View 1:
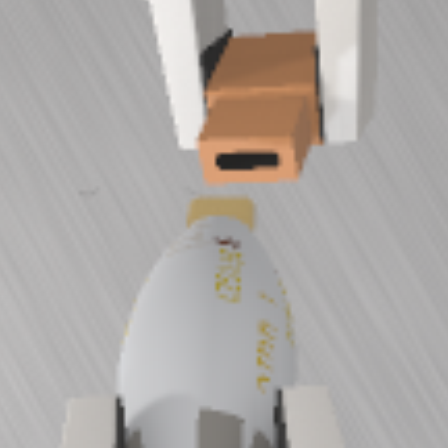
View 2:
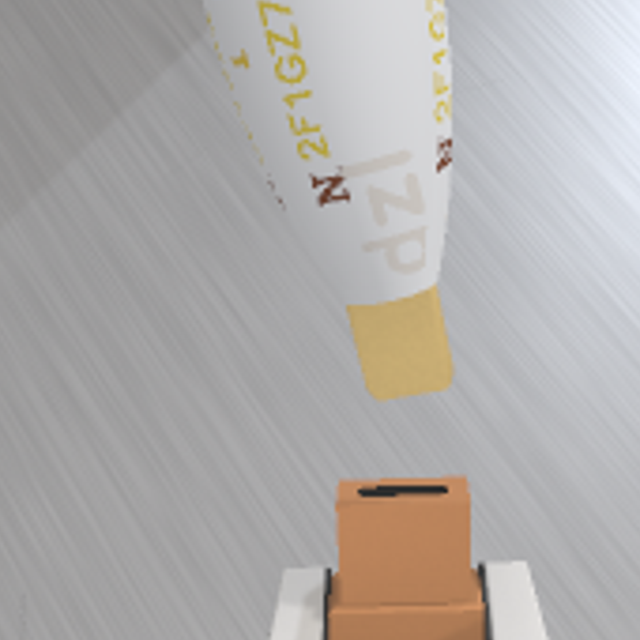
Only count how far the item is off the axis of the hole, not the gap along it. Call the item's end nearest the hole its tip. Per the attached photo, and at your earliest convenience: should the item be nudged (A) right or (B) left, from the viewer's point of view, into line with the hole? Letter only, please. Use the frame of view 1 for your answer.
A
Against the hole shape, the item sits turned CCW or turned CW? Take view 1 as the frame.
CW
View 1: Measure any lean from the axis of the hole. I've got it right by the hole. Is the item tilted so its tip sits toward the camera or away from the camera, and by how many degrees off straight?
Tip away from the camera, 8°
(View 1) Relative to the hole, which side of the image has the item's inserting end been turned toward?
Left
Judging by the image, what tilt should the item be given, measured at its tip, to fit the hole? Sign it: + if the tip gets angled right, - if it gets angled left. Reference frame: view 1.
8°
